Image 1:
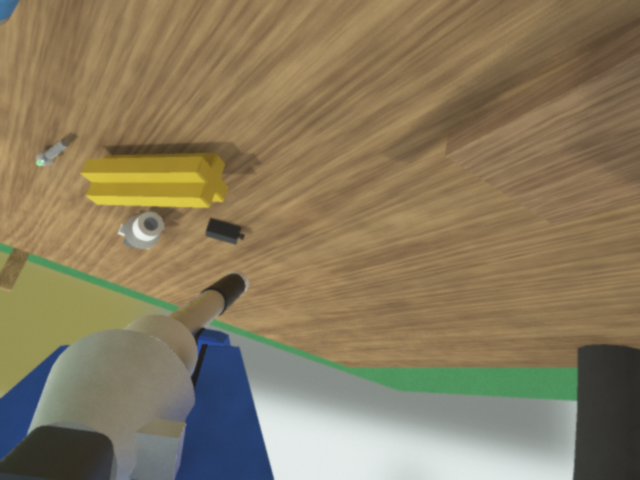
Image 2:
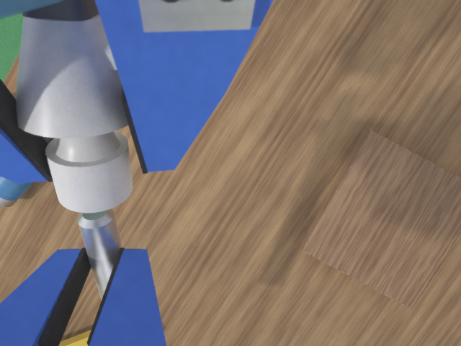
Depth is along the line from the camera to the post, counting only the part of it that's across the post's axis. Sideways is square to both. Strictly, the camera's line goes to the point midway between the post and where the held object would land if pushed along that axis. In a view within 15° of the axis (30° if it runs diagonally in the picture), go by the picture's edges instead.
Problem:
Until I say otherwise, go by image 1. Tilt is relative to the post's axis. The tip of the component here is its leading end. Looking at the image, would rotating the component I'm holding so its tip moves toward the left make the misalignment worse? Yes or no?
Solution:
Yes

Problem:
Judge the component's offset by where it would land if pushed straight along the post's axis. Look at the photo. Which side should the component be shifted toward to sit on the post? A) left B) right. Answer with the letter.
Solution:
A

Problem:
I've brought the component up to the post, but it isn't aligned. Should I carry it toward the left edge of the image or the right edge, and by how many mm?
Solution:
The left edge, 2 mm

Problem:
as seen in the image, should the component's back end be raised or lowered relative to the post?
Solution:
it should be raised.

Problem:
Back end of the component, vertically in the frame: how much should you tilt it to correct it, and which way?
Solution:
4°, up
